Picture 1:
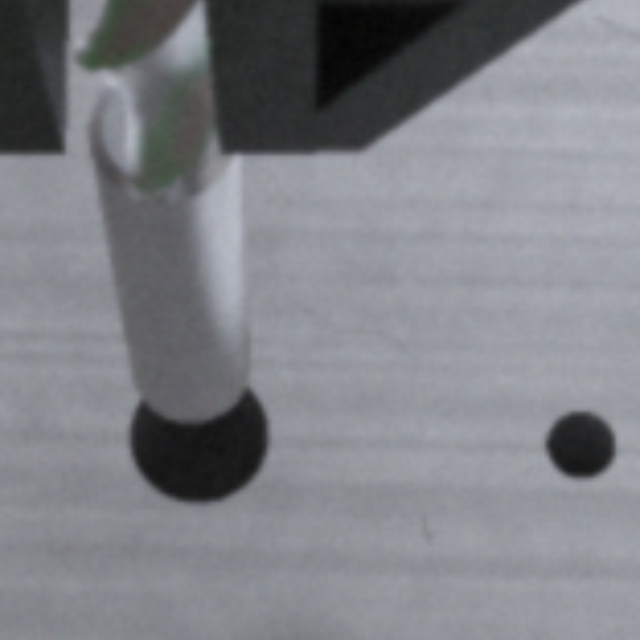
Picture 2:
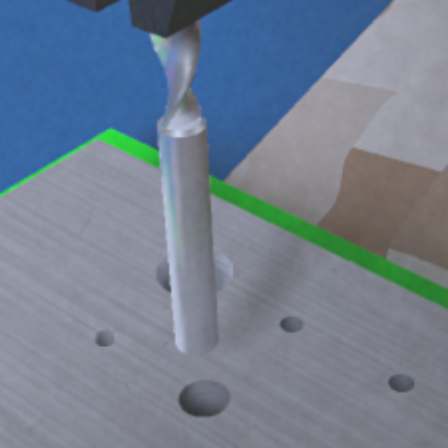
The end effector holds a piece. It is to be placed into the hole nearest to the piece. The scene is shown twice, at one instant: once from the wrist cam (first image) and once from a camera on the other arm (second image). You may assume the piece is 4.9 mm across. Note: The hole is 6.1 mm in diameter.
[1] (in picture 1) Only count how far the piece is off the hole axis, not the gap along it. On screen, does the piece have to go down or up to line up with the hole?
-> Down
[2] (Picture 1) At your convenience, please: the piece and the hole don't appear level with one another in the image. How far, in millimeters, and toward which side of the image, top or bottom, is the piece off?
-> Toward the top, 1 mm
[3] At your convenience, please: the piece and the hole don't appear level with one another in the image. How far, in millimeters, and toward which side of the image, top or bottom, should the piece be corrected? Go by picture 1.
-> Toward the bottom, 1 mm
